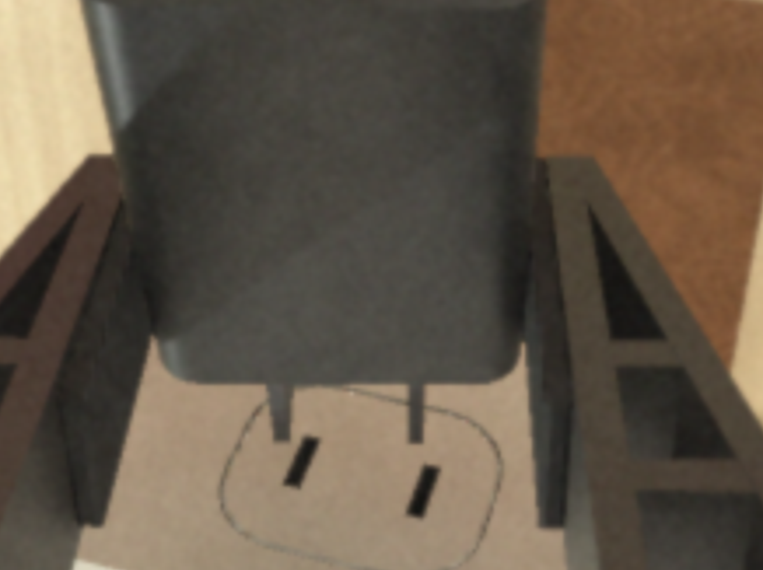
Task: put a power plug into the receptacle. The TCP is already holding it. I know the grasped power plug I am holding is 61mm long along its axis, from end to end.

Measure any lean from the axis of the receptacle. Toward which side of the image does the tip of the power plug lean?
Right
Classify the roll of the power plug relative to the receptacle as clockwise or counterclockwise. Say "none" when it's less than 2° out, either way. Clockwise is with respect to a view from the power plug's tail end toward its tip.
counterclockwise
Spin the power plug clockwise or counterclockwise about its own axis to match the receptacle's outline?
clockwise
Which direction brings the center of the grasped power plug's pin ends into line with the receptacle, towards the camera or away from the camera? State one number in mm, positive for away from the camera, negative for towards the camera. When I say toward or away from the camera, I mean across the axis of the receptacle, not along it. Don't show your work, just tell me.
-0.2
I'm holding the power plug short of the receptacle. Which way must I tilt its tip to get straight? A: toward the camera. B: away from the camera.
A
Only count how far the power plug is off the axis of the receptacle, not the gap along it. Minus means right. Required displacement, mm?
-1.1 mm
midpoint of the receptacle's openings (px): [362, 476]
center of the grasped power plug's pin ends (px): [350, 417]
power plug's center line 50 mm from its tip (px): [323, 30]
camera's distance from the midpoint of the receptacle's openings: 15.9 cm
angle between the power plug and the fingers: 73°
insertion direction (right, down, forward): [-0.03, 0.73, 0.68]
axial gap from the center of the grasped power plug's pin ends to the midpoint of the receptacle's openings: 8.9 mm
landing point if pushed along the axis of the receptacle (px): [351, 474]
